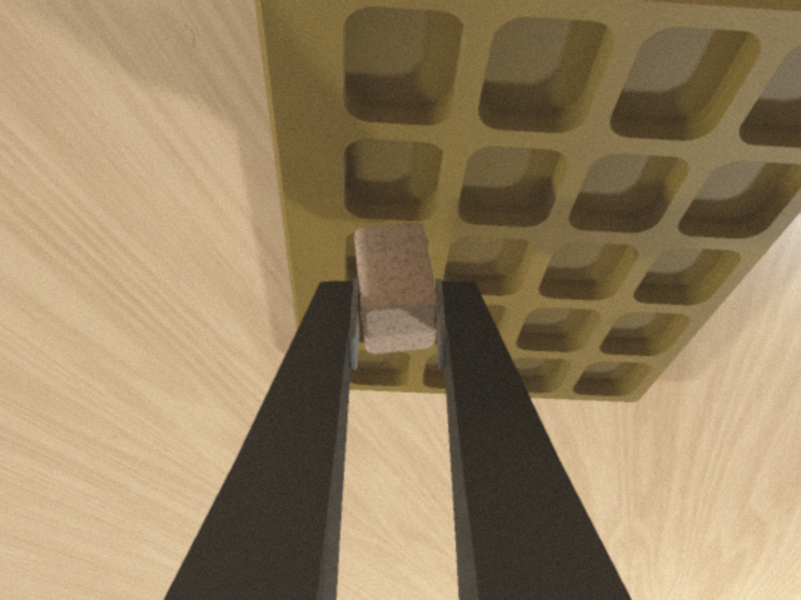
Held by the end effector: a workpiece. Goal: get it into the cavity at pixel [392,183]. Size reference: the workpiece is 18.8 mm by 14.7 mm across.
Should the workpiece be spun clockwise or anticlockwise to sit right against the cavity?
clockwise
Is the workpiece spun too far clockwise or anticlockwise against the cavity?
anticlockwise
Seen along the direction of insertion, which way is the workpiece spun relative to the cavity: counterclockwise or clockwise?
It's spun counterclockwise.
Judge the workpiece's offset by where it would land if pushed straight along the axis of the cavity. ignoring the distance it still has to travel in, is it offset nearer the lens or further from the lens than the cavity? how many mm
further from the lens, 12 mm
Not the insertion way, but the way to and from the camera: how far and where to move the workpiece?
12 mm closer to the camera
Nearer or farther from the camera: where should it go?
nearer
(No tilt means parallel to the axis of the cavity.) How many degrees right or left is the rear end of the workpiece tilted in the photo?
8° right.
